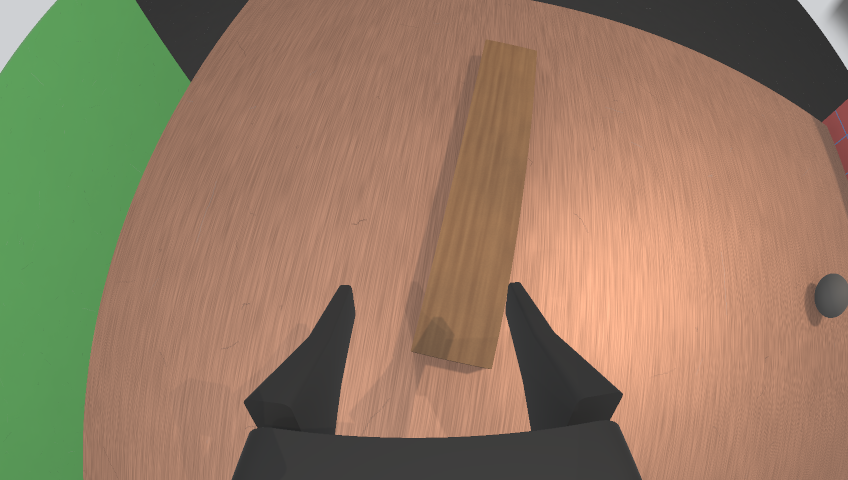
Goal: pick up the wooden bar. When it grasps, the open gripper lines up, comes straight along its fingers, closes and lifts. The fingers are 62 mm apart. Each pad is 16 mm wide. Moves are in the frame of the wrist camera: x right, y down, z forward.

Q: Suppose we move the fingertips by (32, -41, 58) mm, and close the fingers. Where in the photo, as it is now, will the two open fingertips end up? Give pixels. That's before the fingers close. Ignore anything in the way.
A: (431, 211) and (537, 210)

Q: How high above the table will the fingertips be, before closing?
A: 21 mm

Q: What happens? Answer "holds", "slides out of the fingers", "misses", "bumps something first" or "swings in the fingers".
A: holds

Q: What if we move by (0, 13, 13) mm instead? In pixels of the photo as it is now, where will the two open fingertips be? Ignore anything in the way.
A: (360, 322) and (499, 320)

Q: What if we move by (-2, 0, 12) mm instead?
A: (353, 295) and (495, 293)

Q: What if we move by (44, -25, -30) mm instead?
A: (472, 236) and (640, 233)
